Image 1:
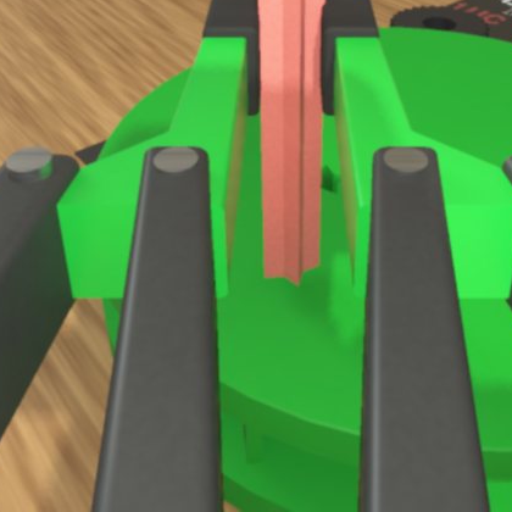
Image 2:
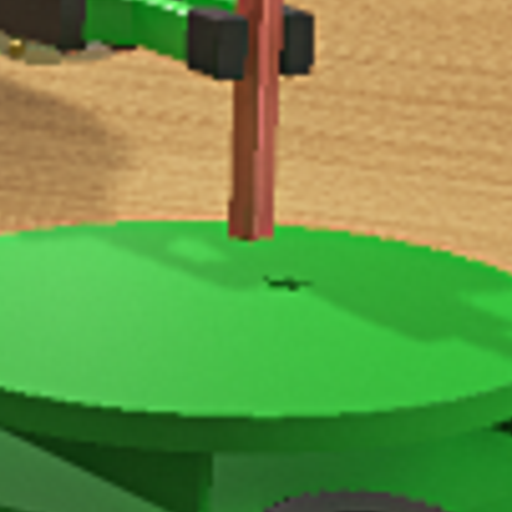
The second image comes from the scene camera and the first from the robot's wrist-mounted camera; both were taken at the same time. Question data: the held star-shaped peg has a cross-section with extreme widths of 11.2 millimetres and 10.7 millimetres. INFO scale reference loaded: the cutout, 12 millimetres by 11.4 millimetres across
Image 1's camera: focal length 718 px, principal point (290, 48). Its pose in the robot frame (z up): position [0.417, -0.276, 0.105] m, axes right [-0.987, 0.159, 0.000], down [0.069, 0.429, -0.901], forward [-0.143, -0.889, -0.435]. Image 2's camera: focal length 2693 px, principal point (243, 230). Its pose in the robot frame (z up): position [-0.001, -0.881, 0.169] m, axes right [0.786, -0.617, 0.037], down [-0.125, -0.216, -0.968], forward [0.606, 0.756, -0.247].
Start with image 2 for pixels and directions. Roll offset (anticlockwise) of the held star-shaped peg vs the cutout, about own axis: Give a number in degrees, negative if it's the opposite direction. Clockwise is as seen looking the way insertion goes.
-9
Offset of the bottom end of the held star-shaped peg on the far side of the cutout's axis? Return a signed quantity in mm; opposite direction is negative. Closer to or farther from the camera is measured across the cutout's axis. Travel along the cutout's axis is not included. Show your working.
Image 2: bottom at (248, 237), cutout at (285, 284)
Image 1: bottom at (289, 267), cutout at (323, 179)
Let g be the gap along the axis, d the offset away from image 2's camera, and s the offset to the right in image 2
s ≈ -9.3 mm
In image 2 it looks 11.1 mm out along the axis: 0.96 g + 0.27 d = 11.1
In image 1 it looks -17.2 mm out along the axis: 0.81 g - 0.52 d + 0.27 s = -17.2
Solving: g = 2.5 mm, d = 32.2 mm
=> 32.2
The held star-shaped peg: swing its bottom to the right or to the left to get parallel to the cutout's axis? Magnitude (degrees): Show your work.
Bottom at (248, 237)
50 mm back along its center line: (256, 38)
If it were straight, that would be at (256, 38)
The difference has a component of 0.0 px to the right
At about 4.16 px/mm, that's 0.0 / 4.16 = 0.0 mm
Its back end leans asin(0.0 / 50) = 0° that way
=> 0 degrees
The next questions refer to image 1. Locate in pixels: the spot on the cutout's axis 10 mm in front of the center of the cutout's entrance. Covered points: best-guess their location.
(324, 144)
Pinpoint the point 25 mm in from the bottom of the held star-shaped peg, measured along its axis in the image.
(289, 161)
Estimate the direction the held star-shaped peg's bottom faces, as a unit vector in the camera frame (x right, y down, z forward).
[0.00, 0.90, 0.43]
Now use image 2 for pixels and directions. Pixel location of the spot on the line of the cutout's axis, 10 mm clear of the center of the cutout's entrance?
(287, 243)
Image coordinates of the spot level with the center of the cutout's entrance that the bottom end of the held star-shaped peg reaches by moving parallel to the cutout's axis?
(248, 248)
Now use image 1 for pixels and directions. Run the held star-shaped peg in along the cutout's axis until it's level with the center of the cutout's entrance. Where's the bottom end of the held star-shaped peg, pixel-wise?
(289, 277)
